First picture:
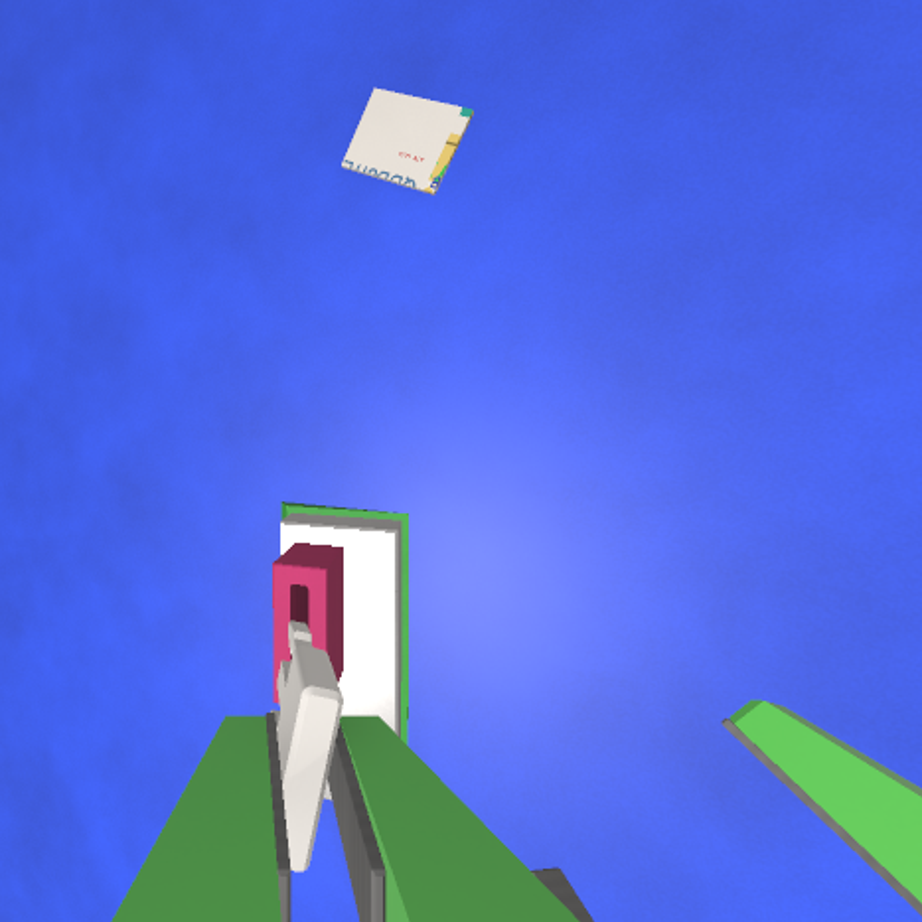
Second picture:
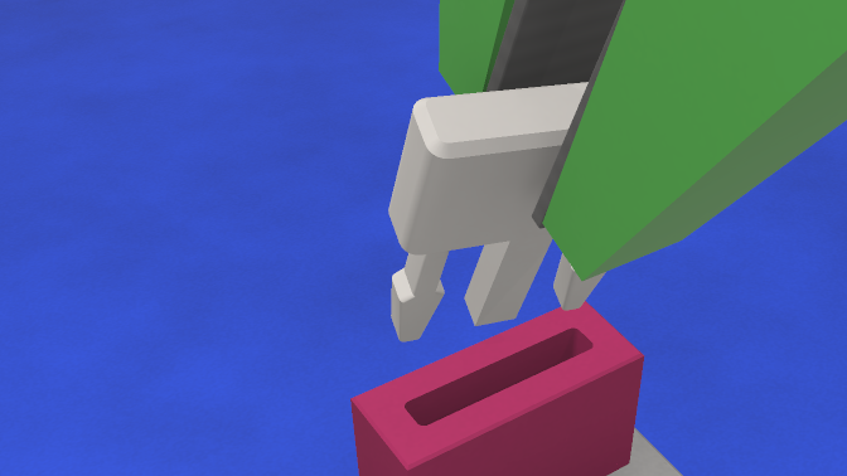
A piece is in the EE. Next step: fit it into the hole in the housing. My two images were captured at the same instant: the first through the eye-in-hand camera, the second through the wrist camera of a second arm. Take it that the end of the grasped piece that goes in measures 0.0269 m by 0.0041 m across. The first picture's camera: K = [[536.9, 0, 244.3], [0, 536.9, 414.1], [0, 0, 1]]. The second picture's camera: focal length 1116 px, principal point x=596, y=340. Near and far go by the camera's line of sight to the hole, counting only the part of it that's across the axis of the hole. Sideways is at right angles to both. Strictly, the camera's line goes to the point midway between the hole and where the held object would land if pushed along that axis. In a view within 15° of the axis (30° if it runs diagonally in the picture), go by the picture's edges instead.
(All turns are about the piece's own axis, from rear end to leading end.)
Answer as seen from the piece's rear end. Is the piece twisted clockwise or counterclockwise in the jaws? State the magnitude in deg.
Clockwise, 11.8°
